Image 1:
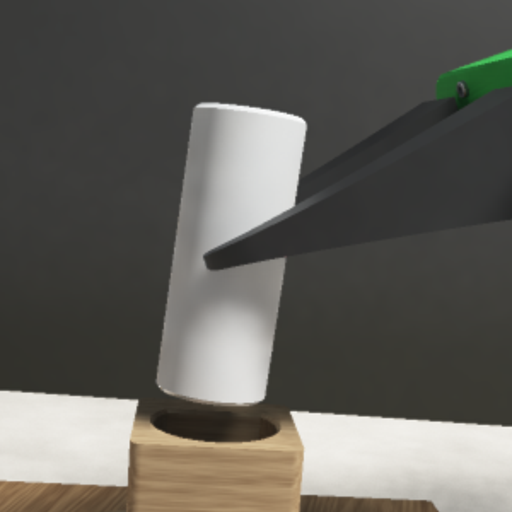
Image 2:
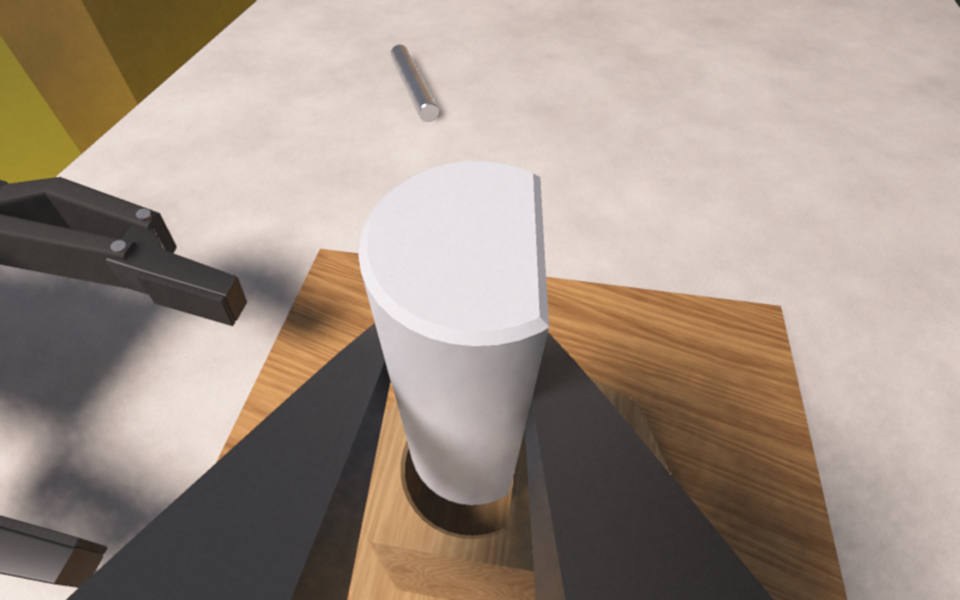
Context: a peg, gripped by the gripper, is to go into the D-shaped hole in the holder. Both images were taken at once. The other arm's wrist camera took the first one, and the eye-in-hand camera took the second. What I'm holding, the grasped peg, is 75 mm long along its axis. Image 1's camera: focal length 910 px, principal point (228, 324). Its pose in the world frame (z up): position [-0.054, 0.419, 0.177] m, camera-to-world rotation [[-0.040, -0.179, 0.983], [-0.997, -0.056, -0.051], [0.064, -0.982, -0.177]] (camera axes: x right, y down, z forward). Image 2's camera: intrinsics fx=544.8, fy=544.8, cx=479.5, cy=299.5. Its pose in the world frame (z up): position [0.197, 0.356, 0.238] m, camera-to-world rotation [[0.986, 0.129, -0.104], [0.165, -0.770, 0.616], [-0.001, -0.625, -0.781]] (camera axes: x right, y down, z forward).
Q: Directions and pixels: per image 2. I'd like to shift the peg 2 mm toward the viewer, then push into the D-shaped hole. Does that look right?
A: No. Tilt the peg's rear end 5° away from the viewer, pivoting on its bottom. Twist it 8° clockwise, as seen from its rear end. Then make that move, and guide it straight in.

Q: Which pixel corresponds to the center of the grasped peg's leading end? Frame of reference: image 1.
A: (210, 392)

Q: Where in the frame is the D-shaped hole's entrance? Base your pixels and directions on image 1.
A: (215, 422)

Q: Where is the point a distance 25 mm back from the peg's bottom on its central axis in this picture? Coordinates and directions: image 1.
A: (223, 302)

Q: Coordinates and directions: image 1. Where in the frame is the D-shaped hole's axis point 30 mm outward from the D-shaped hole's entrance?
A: (222, 314)

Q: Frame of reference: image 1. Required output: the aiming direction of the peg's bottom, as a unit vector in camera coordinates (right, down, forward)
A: [-0.14, 0.98, 0.14]

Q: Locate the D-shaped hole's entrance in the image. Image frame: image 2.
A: (472, 463)

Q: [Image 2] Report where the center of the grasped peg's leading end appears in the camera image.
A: (473, 441)

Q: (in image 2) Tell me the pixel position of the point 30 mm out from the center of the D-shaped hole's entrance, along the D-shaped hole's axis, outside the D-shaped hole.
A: (470, 406)

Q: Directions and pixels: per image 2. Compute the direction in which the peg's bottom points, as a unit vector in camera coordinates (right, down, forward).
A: [-0.02, 0.56, 0.83]

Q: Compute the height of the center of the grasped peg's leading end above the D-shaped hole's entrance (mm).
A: 8

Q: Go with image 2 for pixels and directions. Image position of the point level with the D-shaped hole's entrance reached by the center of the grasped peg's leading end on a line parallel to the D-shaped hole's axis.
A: (473, 455)

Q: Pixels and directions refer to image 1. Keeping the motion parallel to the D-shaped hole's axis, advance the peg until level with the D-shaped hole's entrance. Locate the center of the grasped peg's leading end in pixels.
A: (208, 422)
